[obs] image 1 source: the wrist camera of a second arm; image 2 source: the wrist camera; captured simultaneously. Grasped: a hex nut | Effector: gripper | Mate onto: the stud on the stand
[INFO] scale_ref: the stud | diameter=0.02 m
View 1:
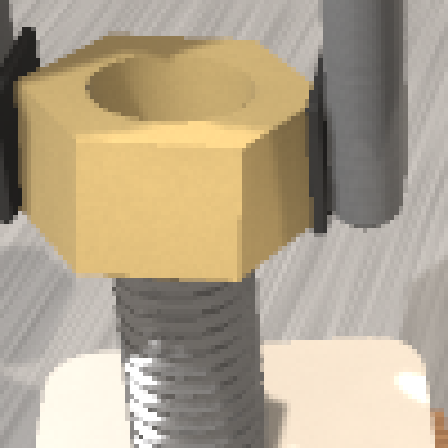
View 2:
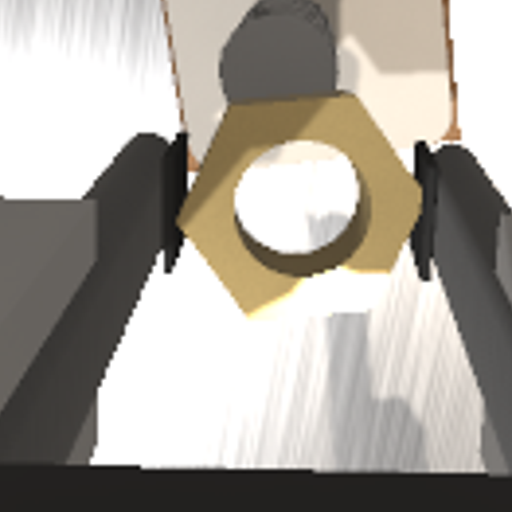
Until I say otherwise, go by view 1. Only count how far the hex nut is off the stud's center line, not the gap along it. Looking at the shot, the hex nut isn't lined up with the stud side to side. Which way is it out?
Left
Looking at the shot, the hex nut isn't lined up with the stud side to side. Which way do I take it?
Right
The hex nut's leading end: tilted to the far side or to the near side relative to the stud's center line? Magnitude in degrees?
Near side, 6°
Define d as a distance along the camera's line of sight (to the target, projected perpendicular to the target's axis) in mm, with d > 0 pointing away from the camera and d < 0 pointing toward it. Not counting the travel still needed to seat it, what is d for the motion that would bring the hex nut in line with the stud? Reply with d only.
19.2
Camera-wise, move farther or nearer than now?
Farther
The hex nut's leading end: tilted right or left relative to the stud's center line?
Left
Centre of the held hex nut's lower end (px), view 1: (169, 215)
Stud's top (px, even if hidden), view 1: (173, 150)
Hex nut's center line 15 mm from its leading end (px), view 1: (171, 102)
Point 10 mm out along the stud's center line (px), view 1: (166, 85)
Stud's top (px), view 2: (278, 74)
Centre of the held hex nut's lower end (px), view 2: (296, 192)
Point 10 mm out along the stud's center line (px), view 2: (276, 84)
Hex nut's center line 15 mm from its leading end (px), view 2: (302, 207)
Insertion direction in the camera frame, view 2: [-0.04, -0.23, 0.97]
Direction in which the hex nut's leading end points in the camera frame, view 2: [-0.11, -0.11, 0.99]
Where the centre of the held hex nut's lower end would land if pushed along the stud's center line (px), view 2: (296, 187)
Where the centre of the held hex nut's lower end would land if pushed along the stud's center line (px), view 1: (170, 234)
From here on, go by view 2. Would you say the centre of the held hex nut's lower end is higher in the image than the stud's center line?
No
